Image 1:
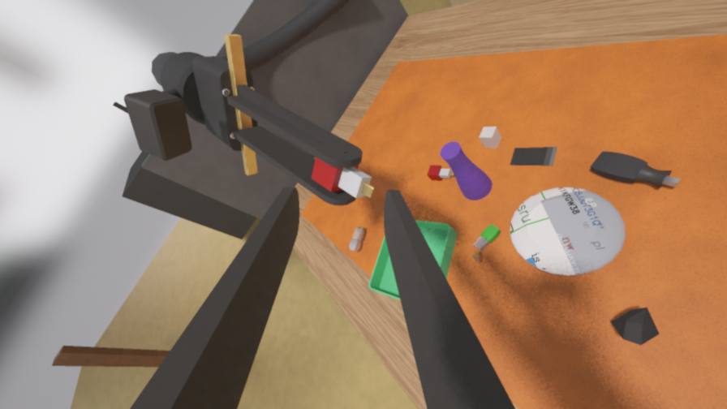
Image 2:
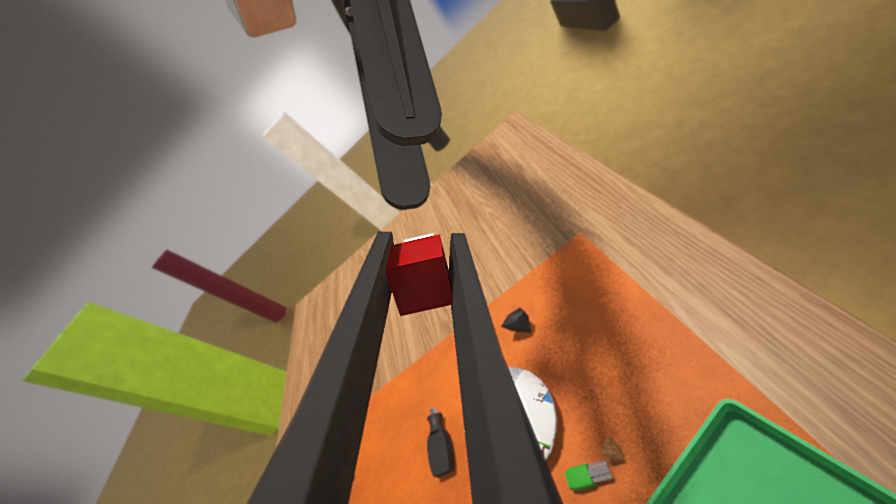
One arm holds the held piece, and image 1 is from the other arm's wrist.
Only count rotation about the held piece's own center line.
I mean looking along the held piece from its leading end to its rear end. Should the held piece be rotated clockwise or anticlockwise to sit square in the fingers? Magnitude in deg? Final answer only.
anticlockwise, 15°
